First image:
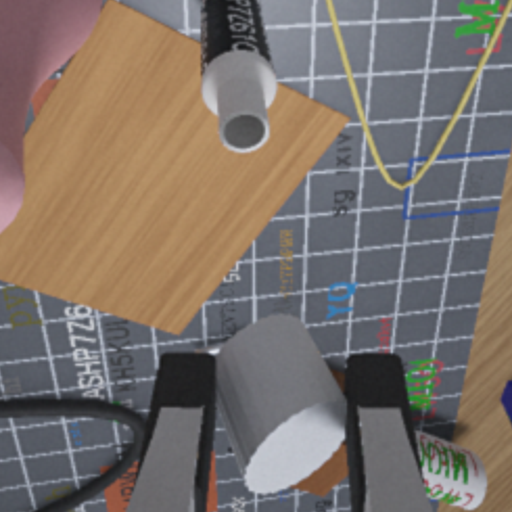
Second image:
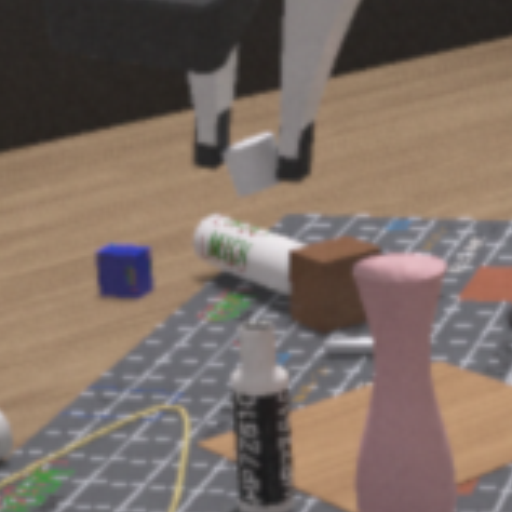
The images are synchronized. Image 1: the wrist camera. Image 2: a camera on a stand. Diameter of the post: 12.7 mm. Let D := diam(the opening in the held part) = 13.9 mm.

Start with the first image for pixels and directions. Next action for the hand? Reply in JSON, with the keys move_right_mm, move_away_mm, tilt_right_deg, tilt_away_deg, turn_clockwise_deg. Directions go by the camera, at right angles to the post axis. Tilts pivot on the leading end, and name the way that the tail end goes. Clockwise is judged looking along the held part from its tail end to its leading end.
{"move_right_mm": 2.0, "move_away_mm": -13.4, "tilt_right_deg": -19, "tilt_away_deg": -3, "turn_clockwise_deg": 0}
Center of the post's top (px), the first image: x=244, y=132
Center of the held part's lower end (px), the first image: x=258, y=355
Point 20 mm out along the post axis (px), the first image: x=251, y=189
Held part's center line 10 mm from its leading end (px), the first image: x=282, y=407
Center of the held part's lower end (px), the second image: x=263, y=186
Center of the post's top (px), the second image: x=256, y=326
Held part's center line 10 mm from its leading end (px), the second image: x=253, y=160
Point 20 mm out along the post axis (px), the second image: x=253, y=272
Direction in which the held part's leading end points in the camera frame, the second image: [0.35, 0.91, 0.24]
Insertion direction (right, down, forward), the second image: [0.06, 0.92, 0.38]
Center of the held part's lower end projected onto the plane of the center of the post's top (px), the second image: x=270, y=314
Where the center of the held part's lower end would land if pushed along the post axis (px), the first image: x=241, y=175
